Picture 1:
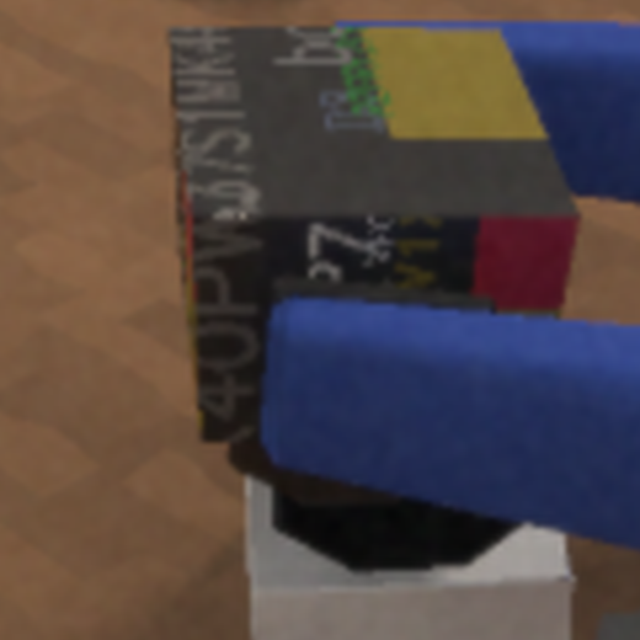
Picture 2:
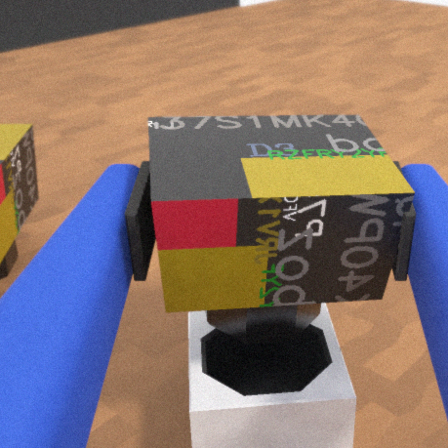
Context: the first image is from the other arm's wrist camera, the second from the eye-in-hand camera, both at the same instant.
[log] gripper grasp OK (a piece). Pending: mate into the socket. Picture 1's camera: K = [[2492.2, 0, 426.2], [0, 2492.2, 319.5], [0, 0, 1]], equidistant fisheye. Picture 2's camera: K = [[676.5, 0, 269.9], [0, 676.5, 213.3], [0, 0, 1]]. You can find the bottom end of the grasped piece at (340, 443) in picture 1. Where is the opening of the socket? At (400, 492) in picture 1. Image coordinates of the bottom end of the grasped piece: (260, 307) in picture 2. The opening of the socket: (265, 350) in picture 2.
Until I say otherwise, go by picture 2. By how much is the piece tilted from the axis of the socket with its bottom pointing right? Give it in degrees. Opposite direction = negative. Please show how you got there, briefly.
Bottom at (260, 307)
30 mm back along its center line: (267, 195)
If it were straight, that would be at (259, 191)
The difference has a component of 8.1 px right
At about 4.68 px/mm, that's 8.1 / 4.68 = 1.7 mm
Its top leans asin(1.7 / 30) = 3° that way, so its bottom points left
Answer: -3

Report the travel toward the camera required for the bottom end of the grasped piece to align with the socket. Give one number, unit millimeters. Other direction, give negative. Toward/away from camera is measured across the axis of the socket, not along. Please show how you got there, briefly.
Picture 2: bottom at (260, 307), socket at (265, 350)
Picture 1: bottom at (340, 443), socket at (400, 492)
Let g be the gap along the axis, d the offset away from picture 2's camera, and s the offset to the right in picture 2
s ≈ -1.0 mm
In picture 2 it looks 9.9 mm out along the axis: 0.78 g + 0.62 d = 9.9
In picture 1 it looks -6.7 mm across the axis (right is positive): -1.0 d + 0.03 s = -6.7
Solving: g = 7.4 mm, d = 6.7 mm
Answer: 6.7

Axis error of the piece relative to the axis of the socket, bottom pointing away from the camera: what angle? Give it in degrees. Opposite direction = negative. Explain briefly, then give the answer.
If it were straight, the piece would be seen about 55° from end-on
It's seen about 52° from end-on
Its top leans 55 - 52 = 3° toward the camera, so its bottom points away from the camera
Answer: 3

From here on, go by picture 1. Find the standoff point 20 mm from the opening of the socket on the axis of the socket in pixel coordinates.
(400, 344)

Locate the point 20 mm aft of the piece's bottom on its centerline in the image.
(349, 285)

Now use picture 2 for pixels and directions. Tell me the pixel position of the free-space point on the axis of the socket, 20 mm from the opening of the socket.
(264, 276)

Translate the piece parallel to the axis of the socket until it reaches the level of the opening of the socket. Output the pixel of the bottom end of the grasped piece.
(260, 332)

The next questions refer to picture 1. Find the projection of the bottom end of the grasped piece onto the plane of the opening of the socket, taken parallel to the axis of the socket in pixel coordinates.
(341, 496)
